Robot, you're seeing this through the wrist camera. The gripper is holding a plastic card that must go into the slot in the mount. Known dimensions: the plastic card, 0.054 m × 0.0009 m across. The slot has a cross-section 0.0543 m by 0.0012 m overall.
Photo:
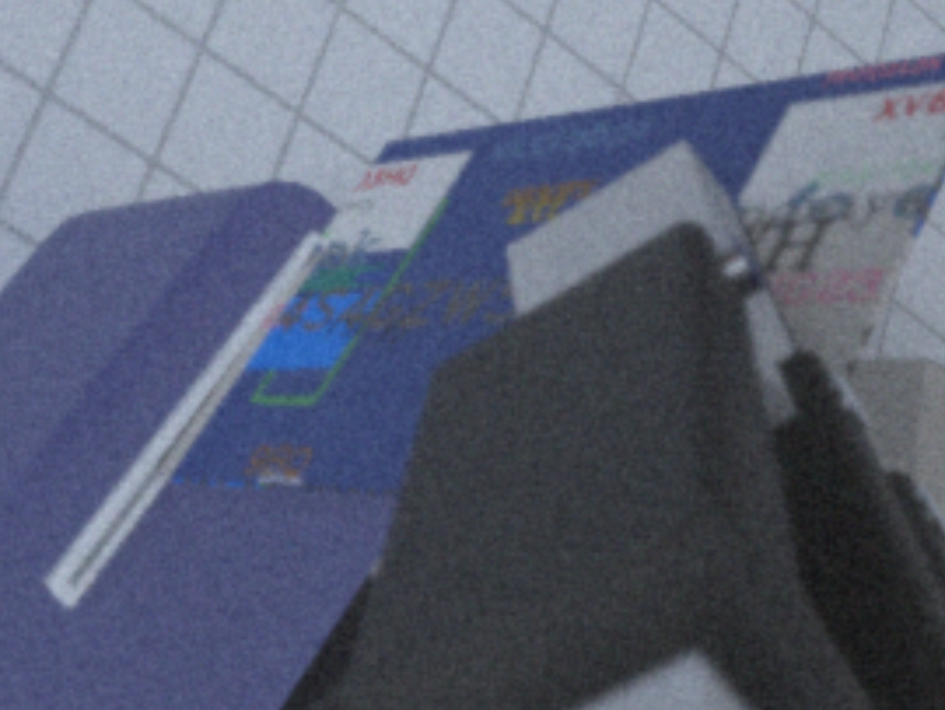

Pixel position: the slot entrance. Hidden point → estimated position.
[203, 408]
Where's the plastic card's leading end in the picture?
[279, 301]
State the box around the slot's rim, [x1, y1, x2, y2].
[72, 253, 319, 581]
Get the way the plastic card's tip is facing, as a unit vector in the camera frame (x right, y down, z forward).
[-0.58, 0.14, 0.80]
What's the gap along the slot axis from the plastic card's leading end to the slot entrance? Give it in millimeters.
8.8 mm
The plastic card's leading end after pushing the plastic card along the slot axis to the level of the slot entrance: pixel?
[237, 304]
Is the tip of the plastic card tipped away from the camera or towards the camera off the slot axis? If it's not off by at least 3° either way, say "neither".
neither
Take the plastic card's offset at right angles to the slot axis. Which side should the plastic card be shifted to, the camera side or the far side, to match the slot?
The camera side, 5.7 mm.
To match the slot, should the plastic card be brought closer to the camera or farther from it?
Closer
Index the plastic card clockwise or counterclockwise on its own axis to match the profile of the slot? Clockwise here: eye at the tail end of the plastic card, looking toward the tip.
Clockwise
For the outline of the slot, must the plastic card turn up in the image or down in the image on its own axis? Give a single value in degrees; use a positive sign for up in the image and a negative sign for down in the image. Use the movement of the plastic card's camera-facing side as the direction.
1.9
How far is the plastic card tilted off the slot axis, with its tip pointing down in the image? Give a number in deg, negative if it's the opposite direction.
-0.5
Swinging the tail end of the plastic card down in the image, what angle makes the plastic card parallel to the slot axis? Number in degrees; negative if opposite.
-0.5
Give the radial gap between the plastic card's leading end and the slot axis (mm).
13.7 mm
